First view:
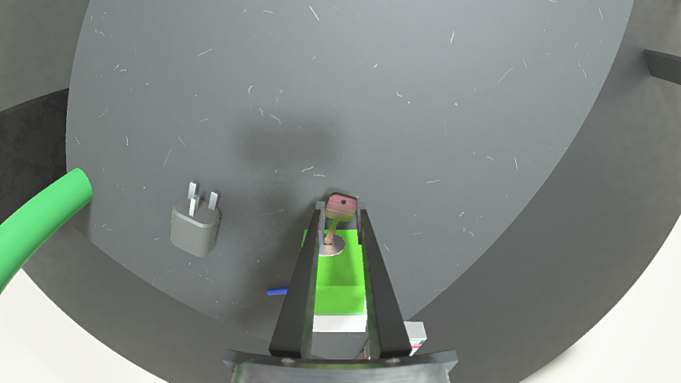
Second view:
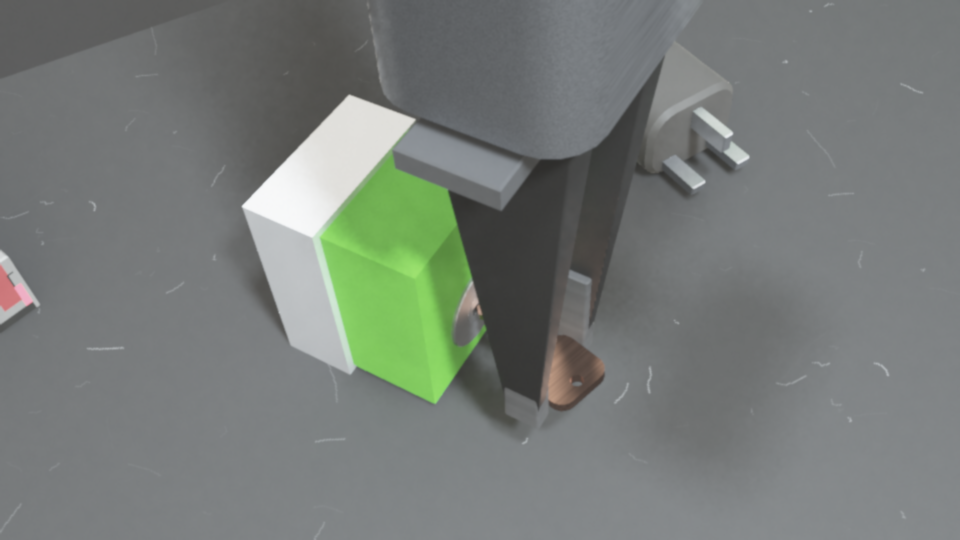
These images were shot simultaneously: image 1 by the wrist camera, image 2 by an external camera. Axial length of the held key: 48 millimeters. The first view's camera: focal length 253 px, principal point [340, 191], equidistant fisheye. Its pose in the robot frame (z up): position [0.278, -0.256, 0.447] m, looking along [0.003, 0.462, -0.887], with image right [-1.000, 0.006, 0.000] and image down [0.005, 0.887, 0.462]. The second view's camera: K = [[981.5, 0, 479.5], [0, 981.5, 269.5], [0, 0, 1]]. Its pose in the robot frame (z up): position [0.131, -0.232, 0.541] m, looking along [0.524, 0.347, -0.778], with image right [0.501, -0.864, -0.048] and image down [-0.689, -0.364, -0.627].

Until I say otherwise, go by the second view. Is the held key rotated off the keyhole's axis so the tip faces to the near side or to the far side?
far side
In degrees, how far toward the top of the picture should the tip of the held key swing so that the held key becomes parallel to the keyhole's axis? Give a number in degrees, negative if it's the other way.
-12
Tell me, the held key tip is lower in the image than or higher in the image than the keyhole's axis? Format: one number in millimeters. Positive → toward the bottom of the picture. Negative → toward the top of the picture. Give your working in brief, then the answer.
Tip at [479, 307], keyhole at [478, 305]
Gap along the axis ≈ 0.5 mm
Pushed straight in, it lands at [478, 306]
Its miss has a component of 0.5 px toward the bottom of the picture
Scale that way ≈ 3.1 px/mm
Offset = 0.5 / 3.1 = 0.2 mm
Answer: 0.2
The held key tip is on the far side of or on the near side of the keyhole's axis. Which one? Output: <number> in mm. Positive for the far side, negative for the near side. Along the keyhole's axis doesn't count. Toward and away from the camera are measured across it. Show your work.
The second view: tip at [479, 307], keyhole at [478, 305]
The first view: tip at [327, 243], keyhole at [327, 243]
Let g be the gap along the axis, d the offset away from the second view's camera, and s the offset downward in the second view
s ≈ 0.2 mm
In the second view it looks 0.6 mm out along the axis: 0.94 g + 0.34 d = 0.6
In the first view it looks 0.0 mm across the axis (right is positive): -0.47 d + 0.88 s = 0.0
Solving: g = 0.5 mm, d = 0.4 mm
Answer: 0.4
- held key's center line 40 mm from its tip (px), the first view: [342, 204]
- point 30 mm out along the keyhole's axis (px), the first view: [326, 212]
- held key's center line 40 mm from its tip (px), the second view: [568, 377]
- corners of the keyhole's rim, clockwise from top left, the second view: [483, 295], [483, 301], [472, 316], [472, 310]
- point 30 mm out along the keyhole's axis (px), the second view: [561, 342]
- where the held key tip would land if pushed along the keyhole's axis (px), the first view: [327, 243]
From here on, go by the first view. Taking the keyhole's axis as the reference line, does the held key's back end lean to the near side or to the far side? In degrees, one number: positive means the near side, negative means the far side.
6
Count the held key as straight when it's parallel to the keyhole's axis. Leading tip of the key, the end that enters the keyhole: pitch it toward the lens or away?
Toward the lens
